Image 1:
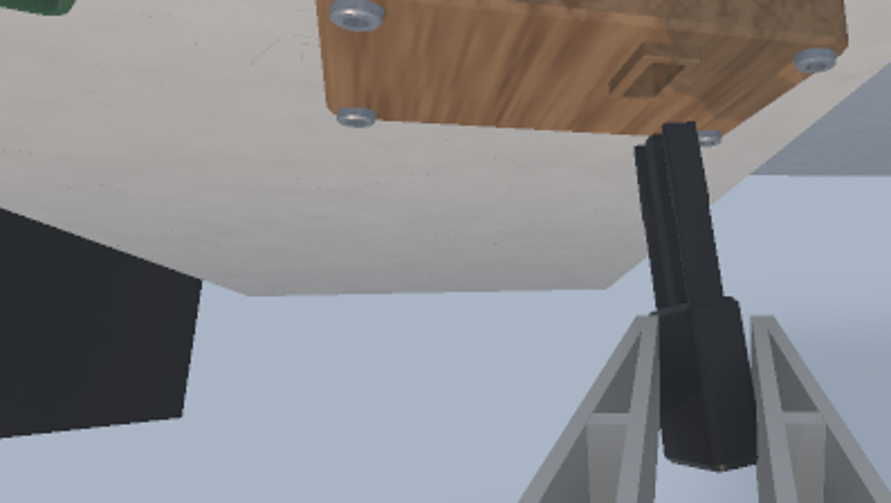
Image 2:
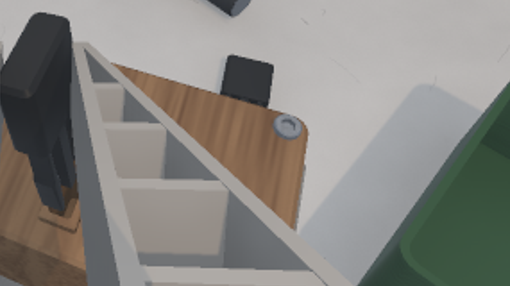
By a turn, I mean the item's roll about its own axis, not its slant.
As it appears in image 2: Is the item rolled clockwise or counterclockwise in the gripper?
Clockwise
